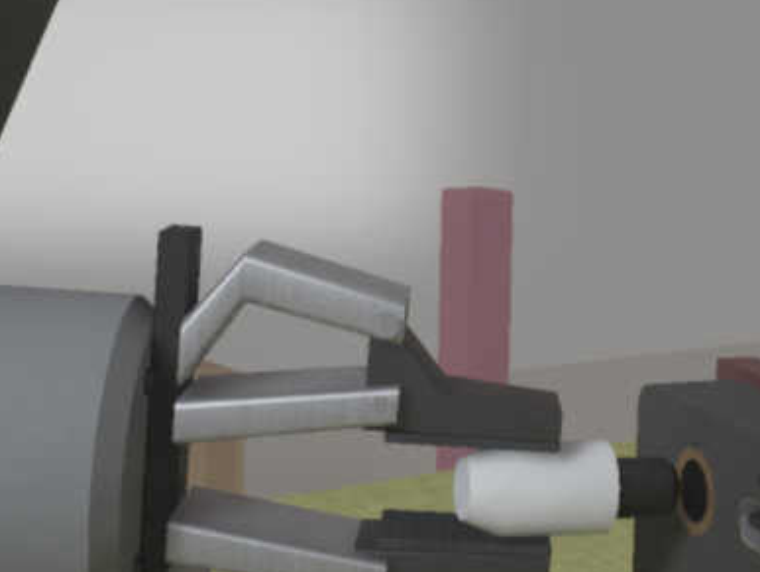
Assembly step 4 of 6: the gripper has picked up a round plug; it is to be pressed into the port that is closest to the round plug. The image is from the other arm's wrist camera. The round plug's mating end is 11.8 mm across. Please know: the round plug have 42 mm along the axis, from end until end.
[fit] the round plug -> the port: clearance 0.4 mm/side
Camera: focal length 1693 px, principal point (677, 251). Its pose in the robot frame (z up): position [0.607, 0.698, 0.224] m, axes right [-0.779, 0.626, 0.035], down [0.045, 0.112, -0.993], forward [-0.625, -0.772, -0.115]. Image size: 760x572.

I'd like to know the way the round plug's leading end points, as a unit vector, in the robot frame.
[-0.95, 0.30, -0.06]

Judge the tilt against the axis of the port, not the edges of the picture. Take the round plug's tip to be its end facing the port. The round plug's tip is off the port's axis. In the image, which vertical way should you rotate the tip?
Up

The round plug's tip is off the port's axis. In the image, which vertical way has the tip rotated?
Down

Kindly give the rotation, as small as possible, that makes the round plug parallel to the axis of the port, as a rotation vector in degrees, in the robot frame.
[1, 3, 4]

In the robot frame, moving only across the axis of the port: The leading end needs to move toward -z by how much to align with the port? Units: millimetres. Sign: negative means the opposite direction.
1

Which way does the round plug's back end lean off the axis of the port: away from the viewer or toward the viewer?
away

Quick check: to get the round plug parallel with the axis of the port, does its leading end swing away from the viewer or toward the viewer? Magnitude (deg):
3° away

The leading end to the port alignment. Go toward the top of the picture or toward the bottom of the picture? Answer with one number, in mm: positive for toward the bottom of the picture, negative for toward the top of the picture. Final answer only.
1

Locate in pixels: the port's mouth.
(694, 490)

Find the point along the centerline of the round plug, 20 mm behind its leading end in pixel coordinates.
(573, 487)

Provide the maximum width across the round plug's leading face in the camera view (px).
43

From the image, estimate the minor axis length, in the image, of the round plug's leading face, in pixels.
16

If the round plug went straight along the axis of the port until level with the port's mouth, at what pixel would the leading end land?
(694, 485)

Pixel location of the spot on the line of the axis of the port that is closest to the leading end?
(671, 492)

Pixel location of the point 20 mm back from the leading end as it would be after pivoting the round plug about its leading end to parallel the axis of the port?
(575, 495)

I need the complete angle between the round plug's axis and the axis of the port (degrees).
5
